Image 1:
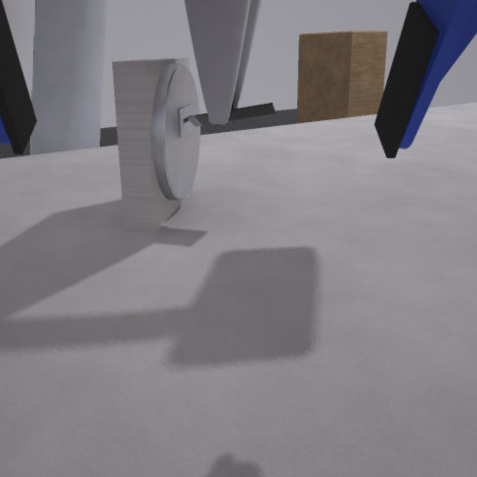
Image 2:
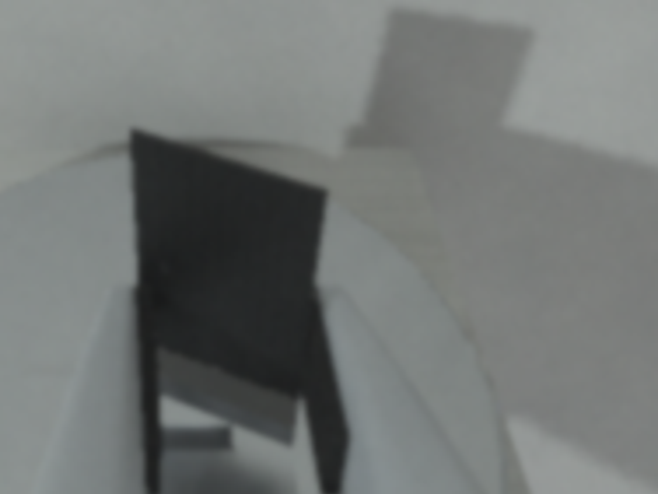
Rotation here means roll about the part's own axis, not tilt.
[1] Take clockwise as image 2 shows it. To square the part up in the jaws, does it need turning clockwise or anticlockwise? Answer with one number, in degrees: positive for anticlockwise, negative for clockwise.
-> 24
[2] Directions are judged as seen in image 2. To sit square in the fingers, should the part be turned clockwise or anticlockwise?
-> anticlockwise
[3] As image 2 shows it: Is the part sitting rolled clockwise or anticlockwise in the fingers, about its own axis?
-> clockwise
